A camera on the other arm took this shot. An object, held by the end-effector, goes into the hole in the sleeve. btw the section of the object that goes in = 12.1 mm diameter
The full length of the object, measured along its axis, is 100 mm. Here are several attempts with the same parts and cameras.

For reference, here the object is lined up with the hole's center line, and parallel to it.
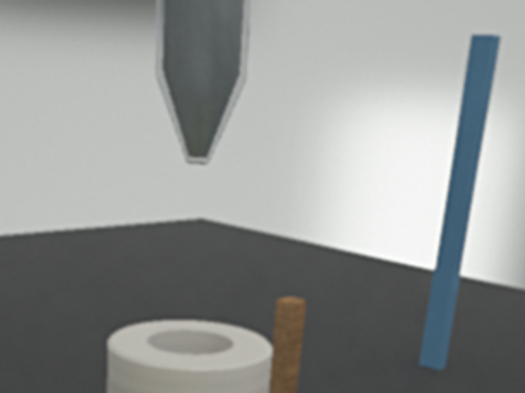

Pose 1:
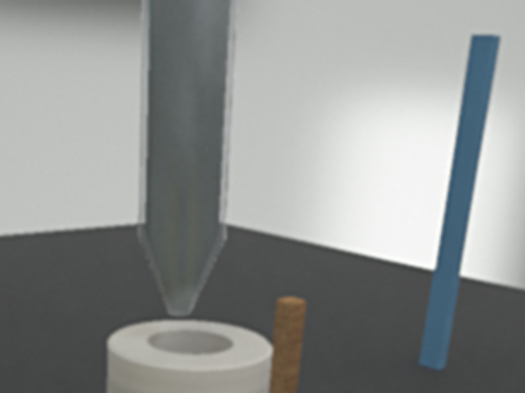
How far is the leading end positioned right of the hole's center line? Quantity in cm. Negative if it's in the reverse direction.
-0.18

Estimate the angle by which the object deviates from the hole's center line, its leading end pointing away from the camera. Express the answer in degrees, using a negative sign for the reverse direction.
0
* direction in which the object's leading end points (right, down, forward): [-0.05, 0.93, 0.36]
